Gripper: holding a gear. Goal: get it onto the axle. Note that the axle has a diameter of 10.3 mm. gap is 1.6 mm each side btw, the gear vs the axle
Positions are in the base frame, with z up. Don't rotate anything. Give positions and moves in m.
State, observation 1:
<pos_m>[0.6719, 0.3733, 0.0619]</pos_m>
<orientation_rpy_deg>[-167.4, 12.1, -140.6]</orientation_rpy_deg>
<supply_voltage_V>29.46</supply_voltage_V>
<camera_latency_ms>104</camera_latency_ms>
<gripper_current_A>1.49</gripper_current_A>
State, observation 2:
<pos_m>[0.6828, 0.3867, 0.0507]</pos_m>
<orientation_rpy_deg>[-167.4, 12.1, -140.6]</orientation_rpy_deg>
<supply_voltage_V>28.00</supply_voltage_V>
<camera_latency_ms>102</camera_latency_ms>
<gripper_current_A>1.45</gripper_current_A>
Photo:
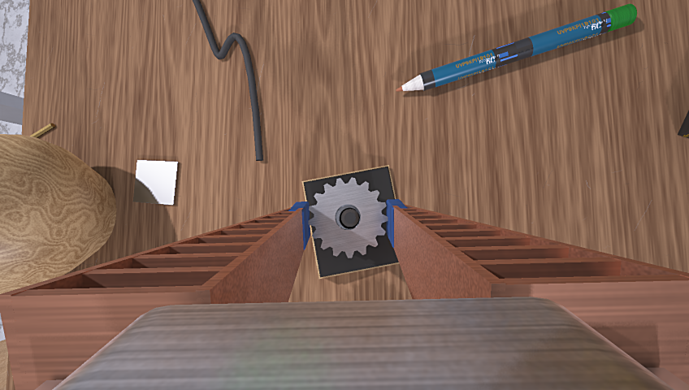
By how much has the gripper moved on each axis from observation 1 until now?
[0.0109, 0.0134, -0.0112]
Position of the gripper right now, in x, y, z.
[0.6828, 0.3867, 0.0507]
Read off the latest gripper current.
1.45 A
